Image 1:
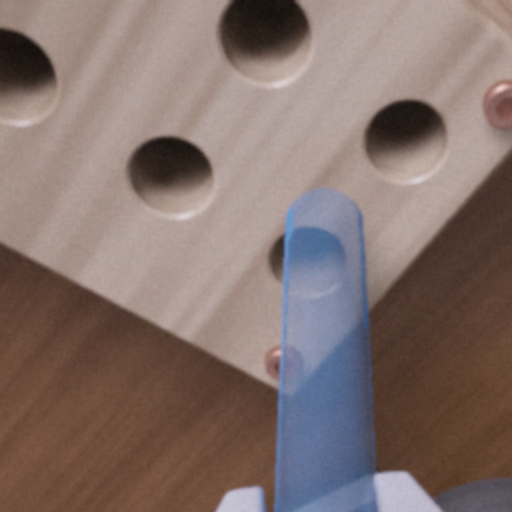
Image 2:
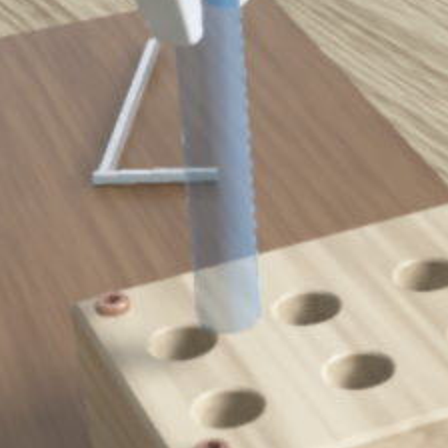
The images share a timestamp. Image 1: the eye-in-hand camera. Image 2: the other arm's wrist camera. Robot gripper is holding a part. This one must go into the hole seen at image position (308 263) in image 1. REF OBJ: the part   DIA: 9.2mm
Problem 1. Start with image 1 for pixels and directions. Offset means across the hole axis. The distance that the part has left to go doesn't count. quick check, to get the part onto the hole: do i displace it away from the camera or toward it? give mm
away from the camera, 10 mm
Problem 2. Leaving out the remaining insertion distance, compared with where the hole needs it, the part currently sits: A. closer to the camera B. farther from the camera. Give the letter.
A
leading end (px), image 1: (324, 220)
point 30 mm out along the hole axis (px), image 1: (324, 415)
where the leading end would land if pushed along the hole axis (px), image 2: (234, 362)
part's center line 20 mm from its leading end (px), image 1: (325, 323)
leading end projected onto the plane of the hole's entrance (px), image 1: (320, 189)
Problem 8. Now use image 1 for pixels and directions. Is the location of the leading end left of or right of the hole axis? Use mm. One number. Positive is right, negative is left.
3
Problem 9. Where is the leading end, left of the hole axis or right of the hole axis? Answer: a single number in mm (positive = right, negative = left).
3
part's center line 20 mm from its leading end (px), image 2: (219, 194)
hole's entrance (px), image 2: (182, 341)
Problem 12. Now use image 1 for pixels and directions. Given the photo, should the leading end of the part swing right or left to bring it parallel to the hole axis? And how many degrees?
4° left
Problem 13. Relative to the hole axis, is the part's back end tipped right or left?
left
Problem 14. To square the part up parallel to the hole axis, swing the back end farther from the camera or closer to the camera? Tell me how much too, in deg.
0°
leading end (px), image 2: (229, 320)
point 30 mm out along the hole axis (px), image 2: (158, 161)
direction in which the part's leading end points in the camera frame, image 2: [0.03, 0.89, 0.45]
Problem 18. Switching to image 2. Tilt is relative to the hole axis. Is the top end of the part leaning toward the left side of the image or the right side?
Right side
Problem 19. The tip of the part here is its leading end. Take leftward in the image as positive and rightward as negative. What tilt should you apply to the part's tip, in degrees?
-2°
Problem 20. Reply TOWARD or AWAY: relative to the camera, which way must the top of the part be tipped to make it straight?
TOWARD
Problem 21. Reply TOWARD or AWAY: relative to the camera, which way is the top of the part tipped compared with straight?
AWAY
